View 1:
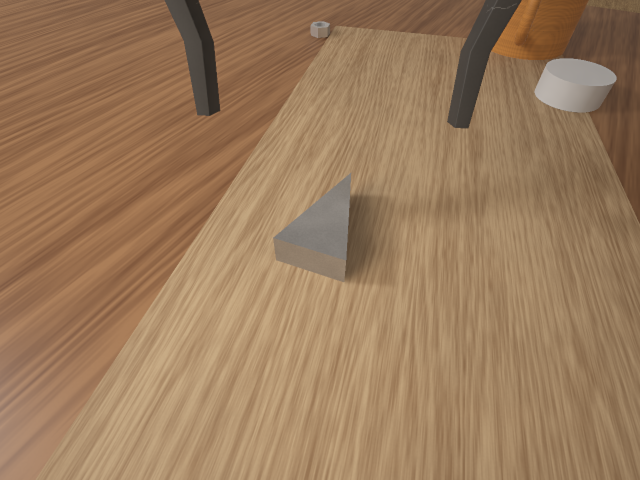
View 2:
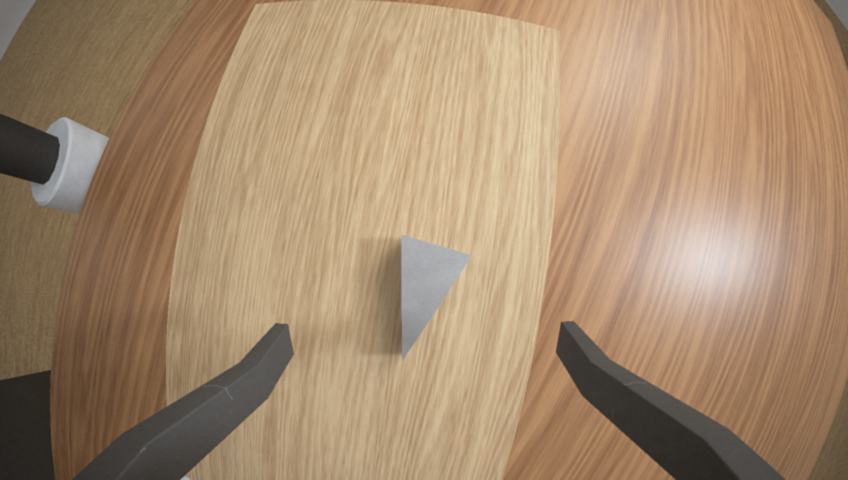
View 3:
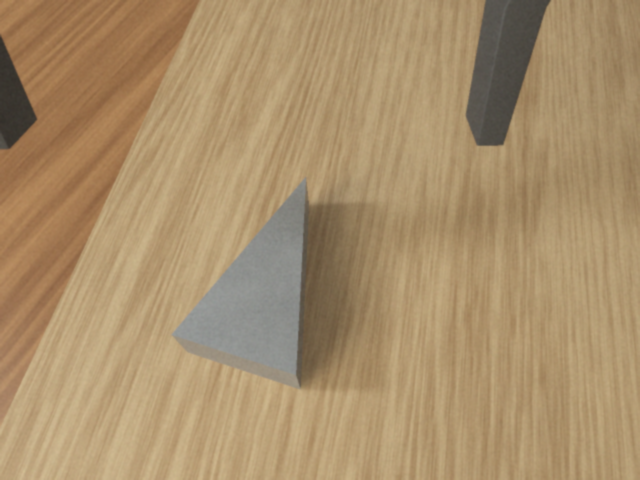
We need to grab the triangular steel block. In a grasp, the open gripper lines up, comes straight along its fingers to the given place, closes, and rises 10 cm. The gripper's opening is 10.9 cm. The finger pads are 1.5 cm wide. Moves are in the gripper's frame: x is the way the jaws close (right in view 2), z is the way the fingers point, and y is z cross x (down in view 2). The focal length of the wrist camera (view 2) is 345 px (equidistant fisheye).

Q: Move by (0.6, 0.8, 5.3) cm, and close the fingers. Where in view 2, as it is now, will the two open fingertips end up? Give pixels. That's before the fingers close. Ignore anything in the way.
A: (336, 304) and (533, 301)

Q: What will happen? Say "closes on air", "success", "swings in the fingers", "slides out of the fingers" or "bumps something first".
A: success

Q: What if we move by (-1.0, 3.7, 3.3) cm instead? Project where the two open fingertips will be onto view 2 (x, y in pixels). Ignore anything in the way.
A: (305, 365) and (508, 367)

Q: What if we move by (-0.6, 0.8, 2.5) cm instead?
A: (299, 326) and (526, 326)
